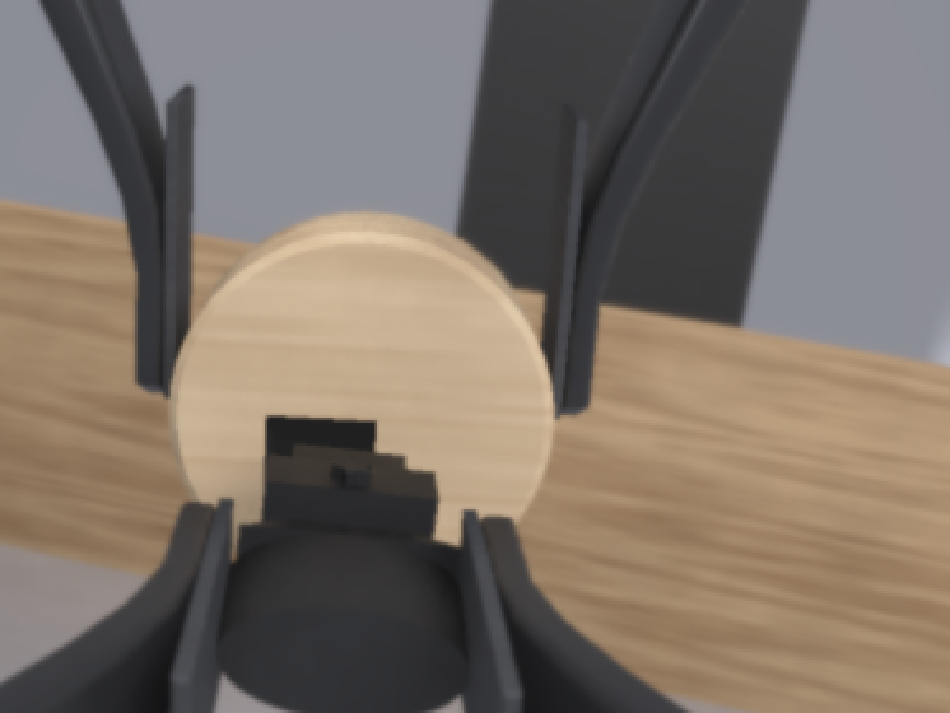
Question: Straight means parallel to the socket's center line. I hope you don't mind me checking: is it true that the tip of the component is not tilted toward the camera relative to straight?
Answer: Yes
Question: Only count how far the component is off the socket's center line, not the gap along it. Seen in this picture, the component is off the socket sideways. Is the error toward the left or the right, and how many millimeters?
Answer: Toward the right, 4 mm
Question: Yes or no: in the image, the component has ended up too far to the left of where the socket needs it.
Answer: No
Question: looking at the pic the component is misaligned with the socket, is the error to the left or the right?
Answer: to the right
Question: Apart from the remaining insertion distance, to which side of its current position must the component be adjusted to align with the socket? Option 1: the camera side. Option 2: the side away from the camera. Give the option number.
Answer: 1
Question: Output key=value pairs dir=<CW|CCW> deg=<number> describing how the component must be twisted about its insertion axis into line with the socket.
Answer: dir=CCW deg=3
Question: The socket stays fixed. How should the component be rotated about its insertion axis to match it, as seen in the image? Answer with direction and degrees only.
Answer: counterclockwise 3 degrees
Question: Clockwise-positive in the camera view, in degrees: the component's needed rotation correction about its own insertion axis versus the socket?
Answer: -3°
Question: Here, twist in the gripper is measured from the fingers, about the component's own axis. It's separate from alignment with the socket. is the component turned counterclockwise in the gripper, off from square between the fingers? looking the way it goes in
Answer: no
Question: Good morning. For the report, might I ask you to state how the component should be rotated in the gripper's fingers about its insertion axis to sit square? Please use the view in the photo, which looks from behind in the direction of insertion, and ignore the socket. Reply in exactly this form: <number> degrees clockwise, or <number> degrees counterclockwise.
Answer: 3 degrees counterclockwise
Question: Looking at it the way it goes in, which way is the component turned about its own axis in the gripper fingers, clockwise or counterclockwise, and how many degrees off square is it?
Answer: 3° clockwise
